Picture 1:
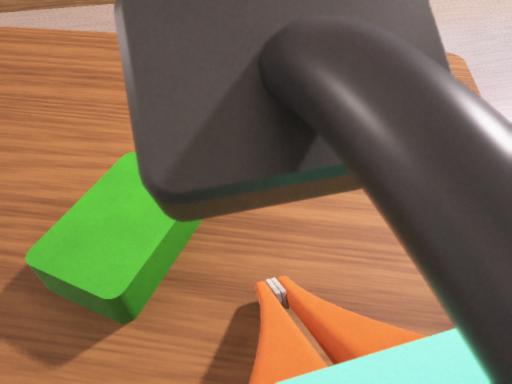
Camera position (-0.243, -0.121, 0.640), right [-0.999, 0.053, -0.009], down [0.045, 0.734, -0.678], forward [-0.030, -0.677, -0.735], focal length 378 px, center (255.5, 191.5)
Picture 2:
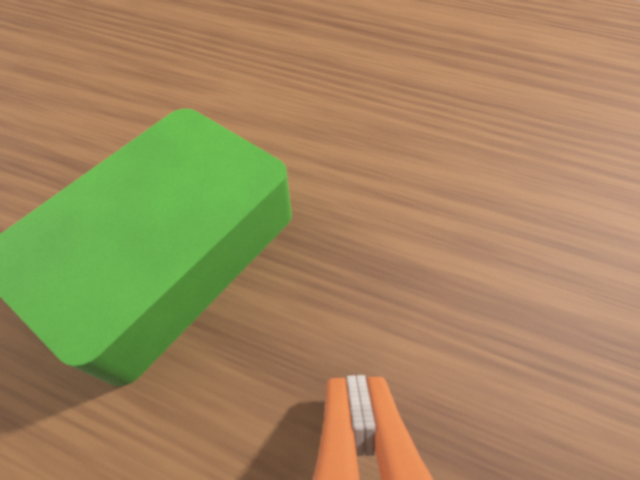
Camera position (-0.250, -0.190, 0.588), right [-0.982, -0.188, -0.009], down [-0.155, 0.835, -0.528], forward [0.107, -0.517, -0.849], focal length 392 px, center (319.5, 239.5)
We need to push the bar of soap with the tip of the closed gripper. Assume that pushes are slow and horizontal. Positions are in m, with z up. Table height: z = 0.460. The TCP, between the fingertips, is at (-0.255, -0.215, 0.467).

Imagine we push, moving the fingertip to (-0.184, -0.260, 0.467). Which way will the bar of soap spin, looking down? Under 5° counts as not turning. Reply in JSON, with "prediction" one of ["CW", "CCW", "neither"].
{"prediction": "CCW"}

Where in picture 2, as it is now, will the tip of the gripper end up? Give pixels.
(182, 226)

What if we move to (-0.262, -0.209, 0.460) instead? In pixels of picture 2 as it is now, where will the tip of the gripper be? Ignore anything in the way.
(375, 417)

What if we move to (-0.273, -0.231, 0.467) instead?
(421, 348)
